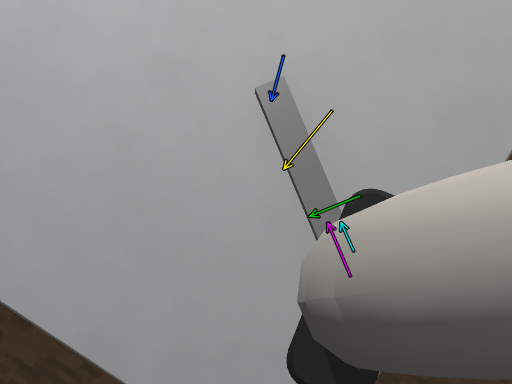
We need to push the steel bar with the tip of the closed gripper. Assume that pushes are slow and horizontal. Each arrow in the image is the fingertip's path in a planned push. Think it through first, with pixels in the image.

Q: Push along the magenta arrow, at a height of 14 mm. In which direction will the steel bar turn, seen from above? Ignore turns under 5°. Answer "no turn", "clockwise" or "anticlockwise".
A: Center of mass: [301, 160]
Path: [350, 276] to [328, 223]
The line of the push goes through the center of mass.
That leaves almost no lever to turn it.
Answer: no turn
